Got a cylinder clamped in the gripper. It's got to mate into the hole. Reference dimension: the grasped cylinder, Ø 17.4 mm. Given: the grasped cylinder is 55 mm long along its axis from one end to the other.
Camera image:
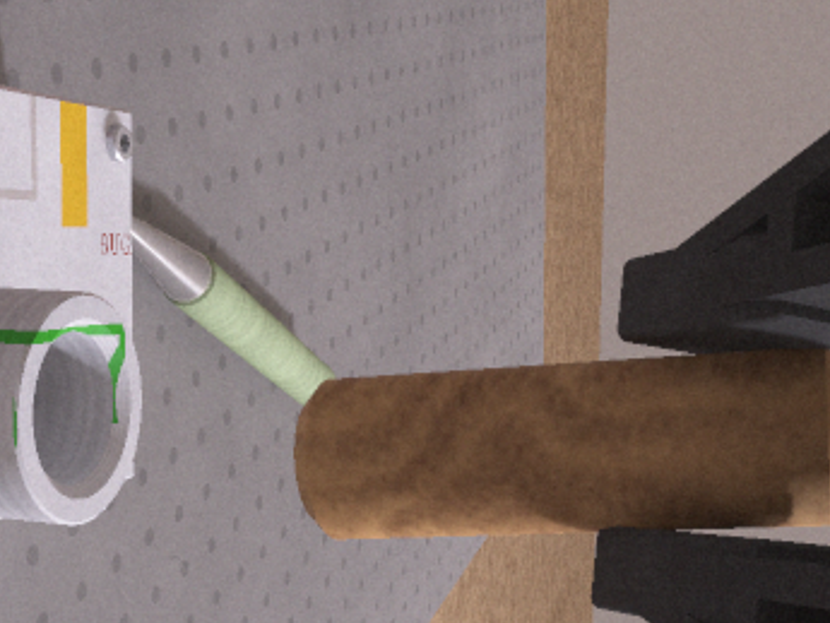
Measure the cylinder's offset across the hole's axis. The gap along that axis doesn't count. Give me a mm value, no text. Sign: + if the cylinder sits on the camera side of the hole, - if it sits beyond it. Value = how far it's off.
-1

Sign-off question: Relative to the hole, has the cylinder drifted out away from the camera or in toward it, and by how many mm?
Out away from the camera, 1 mm

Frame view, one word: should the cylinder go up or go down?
up

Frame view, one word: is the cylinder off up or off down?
down

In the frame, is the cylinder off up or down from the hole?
down

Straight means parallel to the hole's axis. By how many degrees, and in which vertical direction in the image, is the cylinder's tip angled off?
7° down
